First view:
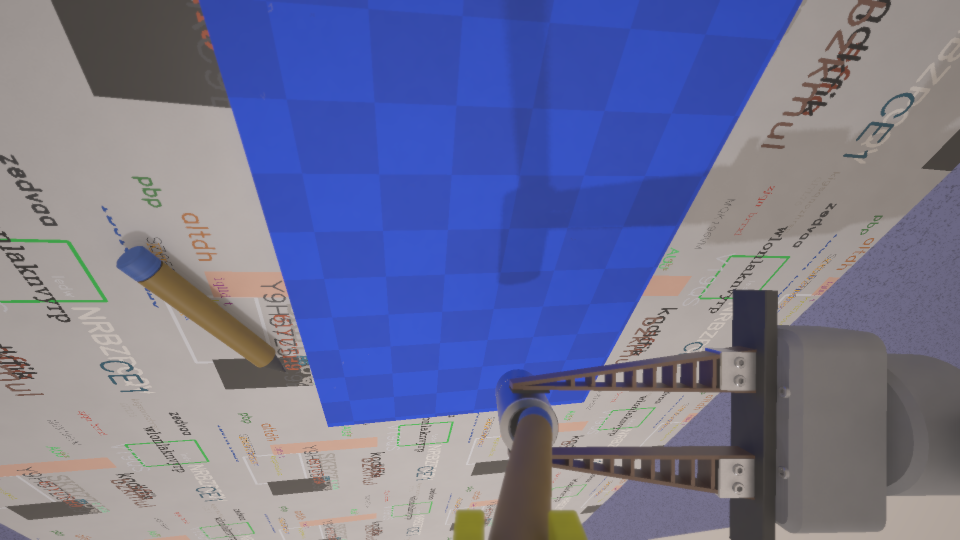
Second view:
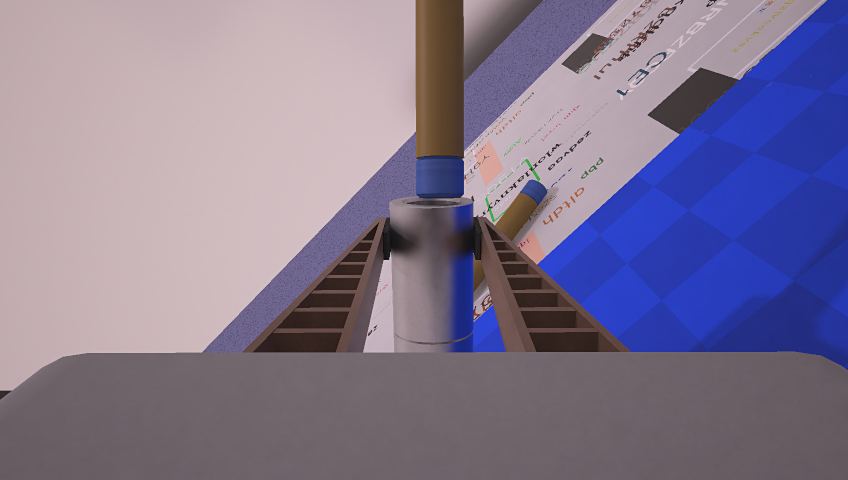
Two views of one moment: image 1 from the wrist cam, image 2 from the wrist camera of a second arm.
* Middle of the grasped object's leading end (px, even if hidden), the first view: (535, 422)
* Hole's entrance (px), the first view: (529, 427)
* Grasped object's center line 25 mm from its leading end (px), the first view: (532, 444)
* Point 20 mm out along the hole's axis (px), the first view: (535, 446)
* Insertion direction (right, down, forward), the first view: [0.00, 0.01, 1.00]
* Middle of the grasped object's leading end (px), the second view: (440, 197)
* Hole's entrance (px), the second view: (431, 200)
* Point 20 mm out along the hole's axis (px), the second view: (430, 131)
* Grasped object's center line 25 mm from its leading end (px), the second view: (439, 110)
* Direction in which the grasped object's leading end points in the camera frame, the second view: [0.00, 1.00, 0.04]
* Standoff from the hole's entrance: 1.1 mm
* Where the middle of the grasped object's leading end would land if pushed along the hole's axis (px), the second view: (440, 201)
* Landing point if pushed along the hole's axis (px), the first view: (535, 421)
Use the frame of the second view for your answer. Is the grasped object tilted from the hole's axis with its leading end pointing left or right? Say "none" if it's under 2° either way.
none
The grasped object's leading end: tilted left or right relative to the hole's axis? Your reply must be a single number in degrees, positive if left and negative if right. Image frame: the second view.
1
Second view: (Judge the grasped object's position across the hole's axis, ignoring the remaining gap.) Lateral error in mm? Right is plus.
2.5 mm
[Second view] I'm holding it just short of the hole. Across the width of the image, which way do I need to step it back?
To the left.
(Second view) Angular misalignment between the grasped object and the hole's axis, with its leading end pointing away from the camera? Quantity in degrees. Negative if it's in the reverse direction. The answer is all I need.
-10
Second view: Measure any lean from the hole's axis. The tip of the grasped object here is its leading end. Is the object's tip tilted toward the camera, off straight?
Yes.
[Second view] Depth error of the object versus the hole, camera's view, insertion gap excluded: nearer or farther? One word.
nearer
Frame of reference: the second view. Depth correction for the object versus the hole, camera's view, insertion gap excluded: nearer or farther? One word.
farther
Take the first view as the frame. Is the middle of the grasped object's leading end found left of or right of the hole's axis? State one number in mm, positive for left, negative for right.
-3.1
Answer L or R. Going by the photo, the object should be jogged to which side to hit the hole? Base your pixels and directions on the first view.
L
